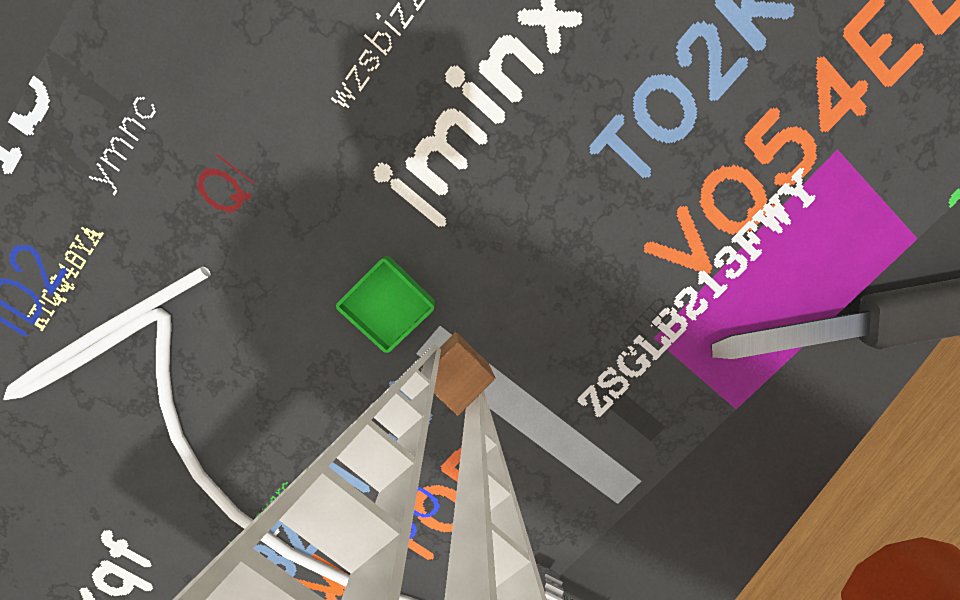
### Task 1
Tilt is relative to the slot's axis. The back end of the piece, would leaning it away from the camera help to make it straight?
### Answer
Yes

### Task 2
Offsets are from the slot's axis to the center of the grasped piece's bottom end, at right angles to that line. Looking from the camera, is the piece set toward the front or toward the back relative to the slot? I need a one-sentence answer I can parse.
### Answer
It is set toward the back.

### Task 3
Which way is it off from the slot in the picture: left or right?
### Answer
Right

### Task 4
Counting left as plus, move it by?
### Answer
33 mm

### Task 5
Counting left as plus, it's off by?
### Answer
-33 mm
